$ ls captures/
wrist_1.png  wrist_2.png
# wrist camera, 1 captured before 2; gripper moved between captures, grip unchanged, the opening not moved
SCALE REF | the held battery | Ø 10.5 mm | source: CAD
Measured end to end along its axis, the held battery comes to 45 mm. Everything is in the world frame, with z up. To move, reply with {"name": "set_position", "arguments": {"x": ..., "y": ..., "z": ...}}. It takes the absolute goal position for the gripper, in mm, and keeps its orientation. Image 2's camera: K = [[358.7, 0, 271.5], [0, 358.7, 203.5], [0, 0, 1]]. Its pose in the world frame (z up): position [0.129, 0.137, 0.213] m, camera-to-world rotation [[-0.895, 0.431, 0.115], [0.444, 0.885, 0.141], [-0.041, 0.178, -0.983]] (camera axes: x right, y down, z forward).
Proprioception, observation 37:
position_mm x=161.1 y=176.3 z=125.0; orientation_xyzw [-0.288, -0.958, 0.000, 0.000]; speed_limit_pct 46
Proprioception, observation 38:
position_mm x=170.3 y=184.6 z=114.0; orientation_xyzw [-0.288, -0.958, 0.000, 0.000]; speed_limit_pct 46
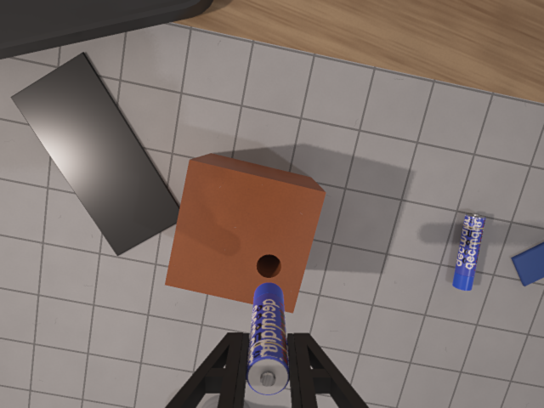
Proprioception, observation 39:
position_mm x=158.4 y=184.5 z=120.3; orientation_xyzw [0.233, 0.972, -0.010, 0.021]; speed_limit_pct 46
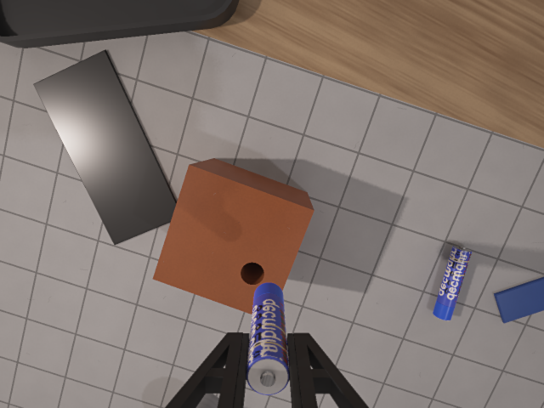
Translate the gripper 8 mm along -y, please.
{"name": "set_position", "arguments": {"x": 158.4, "y": 176.5, "z": 120.3}}
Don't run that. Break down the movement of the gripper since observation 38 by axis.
x=-11.9 y=-0.1 z=6.3
